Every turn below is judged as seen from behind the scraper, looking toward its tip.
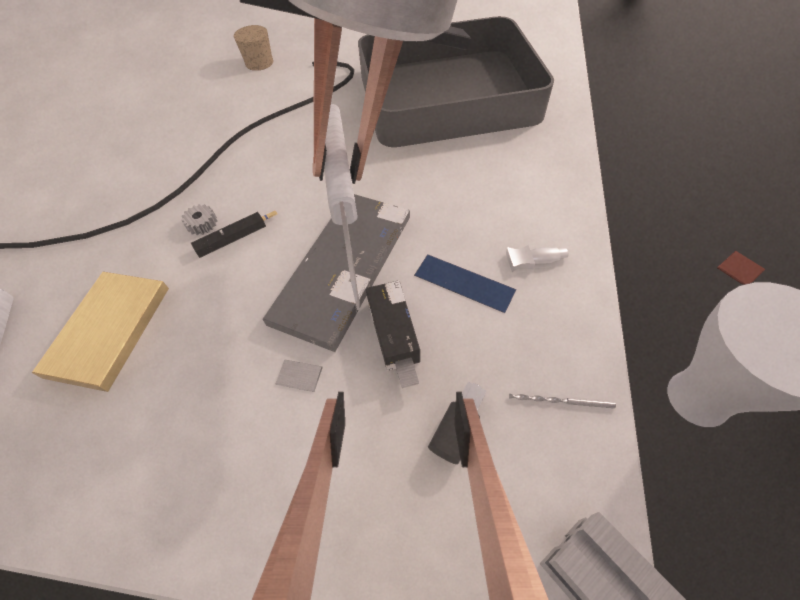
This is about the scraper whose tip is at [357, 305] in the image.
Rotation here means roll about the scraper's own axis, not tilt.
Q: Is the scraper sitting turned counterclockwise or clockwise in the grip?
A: clockwise

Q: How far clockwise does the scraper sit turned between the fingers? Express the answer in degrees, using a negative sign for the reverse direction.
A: 18.2
